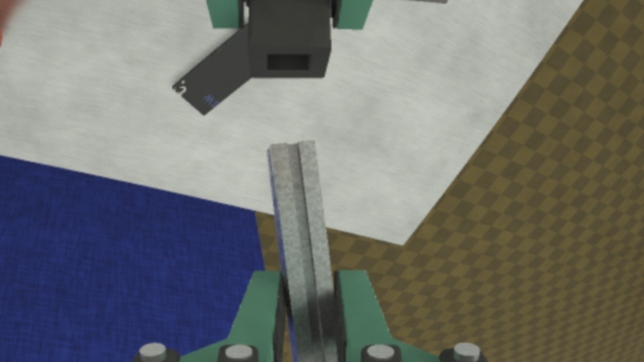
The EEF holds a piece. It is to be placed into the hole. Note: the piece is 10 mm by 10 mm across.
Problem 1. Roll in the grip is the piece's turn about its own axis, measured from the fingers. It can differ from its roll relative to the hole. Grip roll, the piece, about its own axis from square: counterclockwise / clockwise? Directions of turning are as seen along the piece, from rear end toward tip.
Clockwise
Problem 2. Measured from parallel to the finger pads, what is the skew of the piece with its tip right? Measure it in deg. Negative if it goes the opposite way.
-7
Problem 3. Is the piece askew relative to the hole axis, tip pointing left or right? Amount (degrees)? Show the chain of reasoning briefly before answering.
Tip at (289, 145)
30 mm back along its center line: (305, 273)
If it were straight, that would be at (290, 274)
The difference has a component of 15.4 px right
At about 4.37 px/mm, that's 15.4 / 4.37 = 3.5 mm
Its rear end leans asin(3.5 / 30) = 7° that way, so its tip points left
Answer: Left, 7°
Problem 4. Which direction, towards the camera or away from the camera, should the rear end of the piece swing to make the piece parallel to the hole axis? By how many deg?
Towards, 8°
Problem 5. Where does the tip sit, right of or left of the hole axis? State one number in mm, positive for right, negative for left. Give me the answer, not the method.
0.0
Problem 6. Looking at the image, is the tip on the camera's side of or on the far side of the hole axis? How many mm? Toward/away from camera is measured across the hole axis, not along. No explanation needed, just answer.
Camera's side, 0.1 mm
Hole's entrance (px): (288, 63)
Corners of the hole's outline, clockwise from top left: (267, 54), (311, 54), (308, 71), (267, 71)
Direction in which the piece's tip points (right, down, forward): [-0.13, -0.99, -0.07]
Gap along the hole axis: 20.9 mm
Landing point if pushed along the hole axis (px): (288, 63)
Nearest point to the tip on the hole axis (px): (289, 145)
